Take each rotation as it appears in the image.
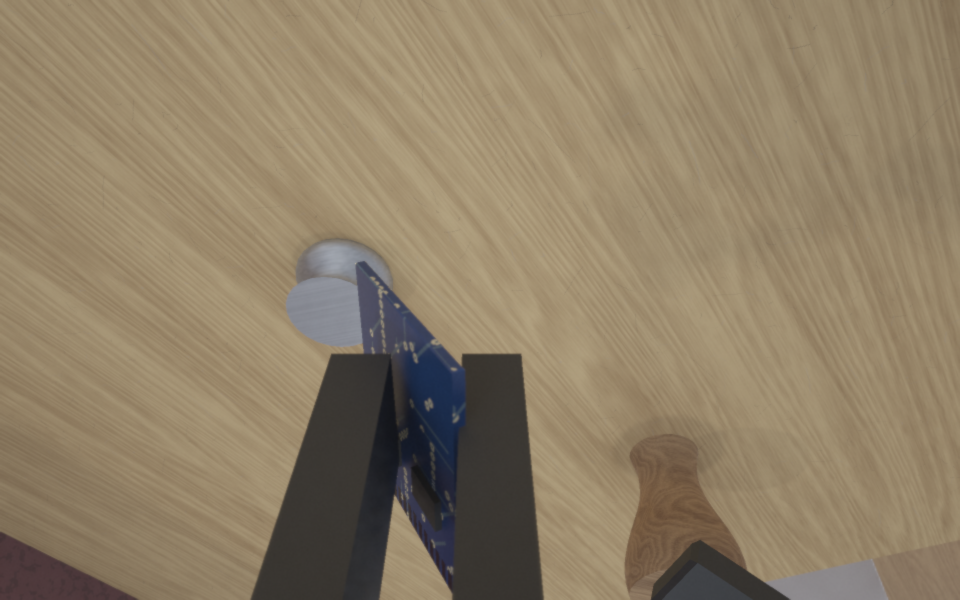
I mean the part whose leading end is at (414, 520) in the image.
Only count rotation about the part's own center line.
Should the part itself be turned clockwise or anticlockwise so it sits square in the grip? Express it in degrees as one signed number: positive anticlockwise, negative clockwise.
-28
